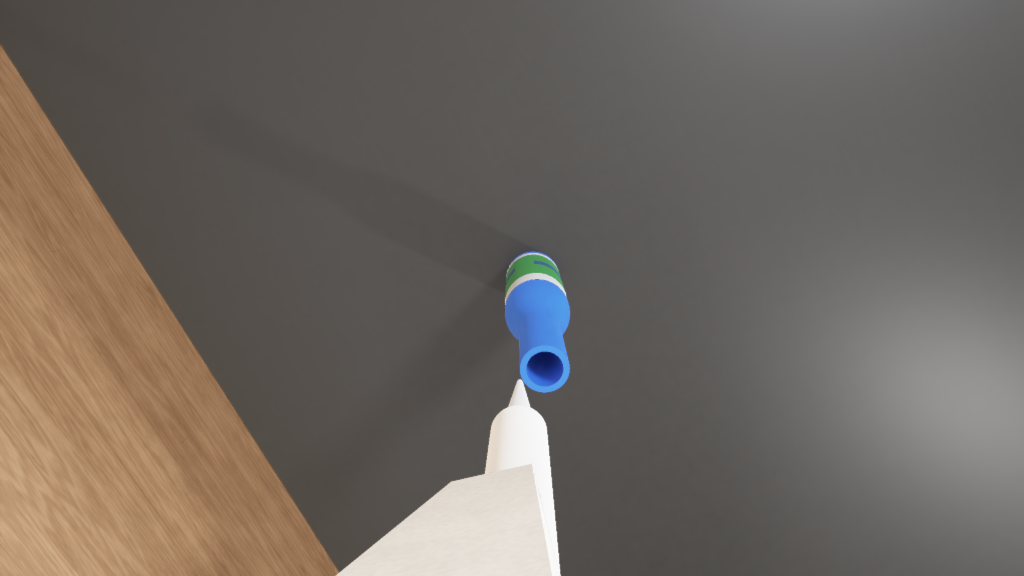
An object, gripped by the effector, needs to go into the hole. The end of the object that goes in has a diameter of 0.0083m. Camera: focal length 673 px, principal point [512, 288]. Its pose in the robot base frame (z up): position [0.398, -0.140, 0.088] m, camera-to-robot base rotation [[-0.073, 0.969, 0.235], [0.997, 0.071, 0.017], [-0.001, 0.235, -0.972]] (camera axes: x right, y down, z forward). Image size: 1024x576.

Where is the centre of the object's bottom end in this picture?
[519, 382]
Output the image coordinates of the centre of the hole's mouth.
[544, 369]
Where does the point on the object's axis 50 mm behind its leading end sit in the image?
[518, 450]
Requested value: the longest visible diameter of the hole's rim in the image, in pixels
37 px
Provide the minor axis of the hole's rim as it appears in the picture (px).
35 px
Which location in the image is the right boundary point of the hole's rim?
[563, 367]
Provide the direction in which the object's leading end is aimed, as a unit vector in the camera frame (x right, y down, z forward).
[0.02, -0.15, 0.99]
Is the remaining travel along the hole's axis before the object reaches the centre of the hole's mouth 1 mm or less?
No
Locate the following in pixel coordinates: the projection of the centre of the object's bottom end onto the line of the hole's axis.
[547, 387]
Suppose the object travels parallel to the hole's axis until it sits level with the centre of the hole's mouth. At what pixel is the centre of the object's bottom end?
[519, 364]
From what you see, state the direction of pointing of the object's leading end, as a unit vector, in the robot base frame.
[0.08, 0.02, -1.00]
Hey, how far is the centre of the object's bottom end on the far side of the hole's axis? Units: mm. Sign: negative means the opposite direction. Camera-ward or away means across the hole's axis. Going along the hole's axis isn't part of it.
-2
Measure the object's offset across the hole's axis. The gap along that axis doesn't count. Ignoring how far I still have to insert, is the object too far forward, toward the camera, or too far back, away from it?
It's too far forward.
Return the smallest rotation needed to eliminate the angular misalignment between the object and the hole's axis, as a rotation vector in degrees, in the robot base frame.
[-1, 5, 0]
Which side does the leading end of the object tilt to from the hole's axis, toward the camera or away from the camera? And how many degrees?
Away, 5°
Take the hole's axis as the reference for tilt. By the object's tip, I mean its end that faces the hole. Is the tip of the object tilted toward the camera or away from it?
away
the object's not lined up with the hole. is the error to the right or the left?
to the left
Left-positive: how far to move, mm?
-8 mm
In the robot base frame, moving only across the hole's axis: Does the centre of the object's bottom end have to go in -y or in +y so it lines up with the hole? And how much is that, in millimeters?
+y, 8 mm
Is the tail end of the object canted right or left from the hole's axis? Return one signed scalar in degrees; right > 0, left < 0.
-1
